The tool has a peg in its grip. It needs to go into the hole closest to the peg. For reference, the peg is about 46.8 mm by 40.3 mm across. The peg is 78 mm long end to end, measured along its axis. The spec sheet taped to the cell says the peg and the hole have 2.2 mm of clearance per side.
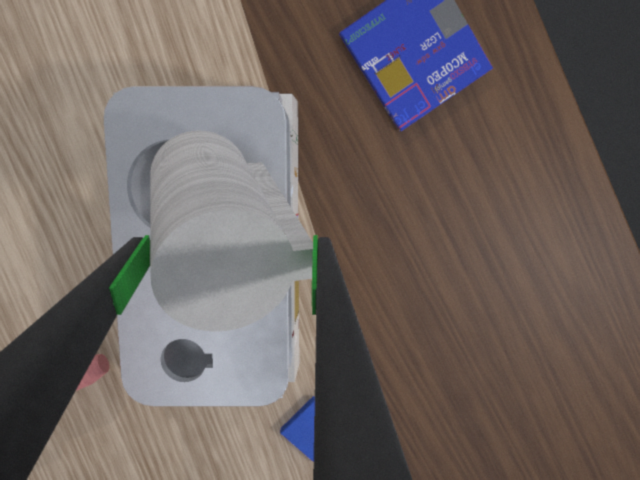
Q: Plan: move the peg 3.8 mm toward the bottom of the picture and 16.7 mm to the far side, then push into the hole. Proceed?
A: No. Tilt the peg's back end 21° toward the top of the picture and 18° to the far side, pivoting on its tip. Then make that move, and slide it straight in.
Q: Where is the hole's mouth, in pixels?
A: [175, 188]
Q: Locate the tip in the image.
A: [200, 177]
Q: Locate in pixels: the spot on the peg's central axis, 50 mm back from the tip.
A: [214, 230]
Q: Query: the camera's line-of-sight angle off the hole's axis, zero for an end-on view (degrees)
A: 18°
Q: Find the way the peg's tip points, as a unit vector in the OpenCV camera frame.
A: [-0.31, -0.46, 0.83]
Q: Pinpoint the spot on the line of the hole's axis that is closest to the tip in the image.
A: [163, 190]
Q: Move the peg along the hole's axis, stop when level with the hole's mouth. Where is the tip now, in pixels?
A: [210, 176]
